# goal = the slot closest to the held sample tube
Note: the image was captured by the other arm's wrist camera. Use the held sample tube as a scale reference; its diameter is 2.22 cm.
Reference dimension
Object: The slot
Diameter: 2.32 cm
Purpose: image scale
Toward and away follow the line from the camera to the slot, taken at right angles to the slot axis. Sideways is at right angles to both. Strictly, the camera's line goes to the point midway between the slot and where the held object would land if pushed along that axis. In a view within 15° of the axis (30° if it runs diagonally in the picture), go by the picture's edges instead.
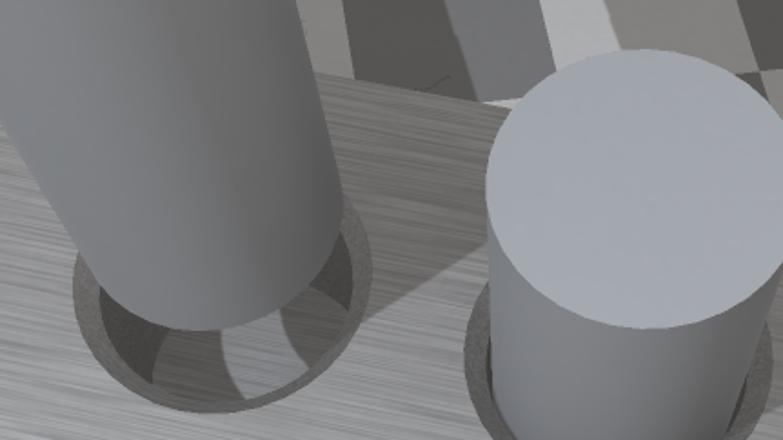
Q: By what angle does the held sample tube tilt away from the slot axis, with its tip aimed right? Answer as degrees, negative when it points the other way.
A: +1

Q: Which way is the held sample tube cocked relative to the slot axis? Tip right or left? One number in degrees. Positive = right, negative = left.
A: +1

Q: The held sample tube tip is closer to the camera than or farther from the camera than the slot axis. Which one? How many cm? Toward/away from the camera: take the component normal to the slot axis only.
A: 0.0 cm

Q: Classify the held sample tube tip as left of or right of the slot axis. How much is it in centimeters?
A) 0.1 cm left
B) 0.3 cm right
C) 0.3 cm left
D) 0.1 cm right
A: D
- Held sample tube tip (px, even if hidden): [213, 215]
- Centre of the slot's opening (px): [222, 274]
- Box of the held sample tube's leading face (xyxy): [95, 112, 330, 323]
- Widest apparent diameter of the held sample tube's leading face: 238 px
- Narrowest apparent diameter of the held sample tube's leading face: 207 px
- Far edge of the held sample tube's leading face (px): [176, 120]
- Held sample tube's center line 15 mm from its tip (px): [169, 112]
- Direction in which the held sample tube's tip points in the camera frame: [0.05, 0.30, 0.95]
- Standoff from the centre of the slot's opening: 0.9 cm
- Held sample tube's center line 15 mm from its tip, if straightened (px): [174, 111]
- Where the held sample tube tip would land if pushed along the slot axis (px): [233, 269]
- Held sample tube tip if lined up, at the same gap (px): [201, 220]
